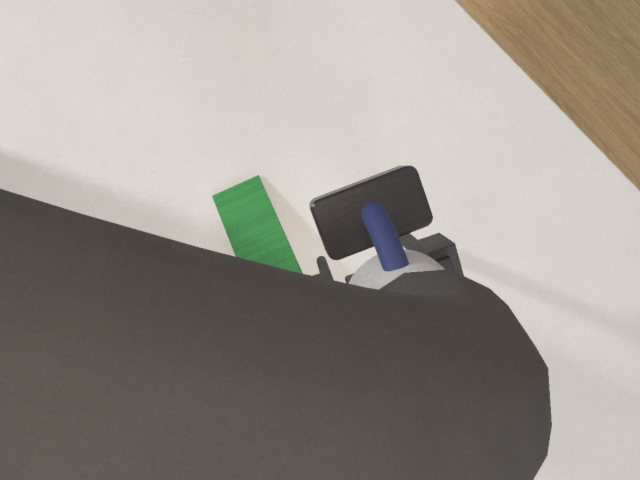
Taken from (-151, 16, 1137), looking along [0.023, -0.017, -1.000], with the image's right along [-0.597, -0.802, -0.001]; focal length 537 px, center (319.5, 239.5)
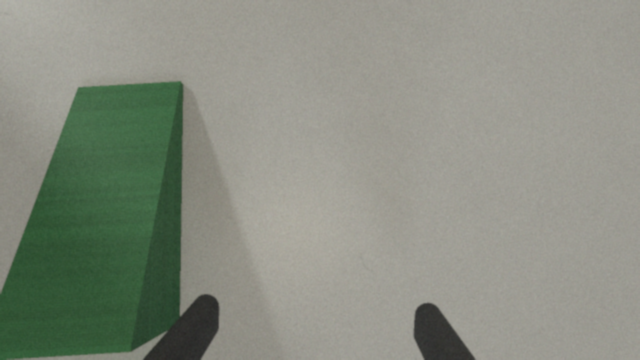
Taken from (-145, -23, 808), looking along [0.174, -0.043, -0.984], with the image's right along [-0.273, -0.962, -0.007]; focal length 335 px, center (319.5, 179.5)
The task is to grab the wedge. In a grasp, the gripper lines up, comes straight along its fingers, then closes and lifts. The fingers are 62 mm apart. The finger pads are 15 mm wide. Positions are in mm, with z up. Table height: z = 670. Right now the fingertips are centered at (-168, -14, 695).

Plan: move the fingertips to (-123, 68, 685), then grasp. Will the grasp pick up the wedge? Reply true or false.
false

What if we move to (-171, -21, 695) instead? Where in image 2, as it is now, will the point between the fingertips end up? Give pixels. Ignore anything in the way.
(340, 322)

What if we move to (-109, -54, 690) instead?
(375, 121)

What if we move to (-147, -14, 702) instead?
(296, 254)

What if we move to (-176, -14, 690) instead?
(323, 341)
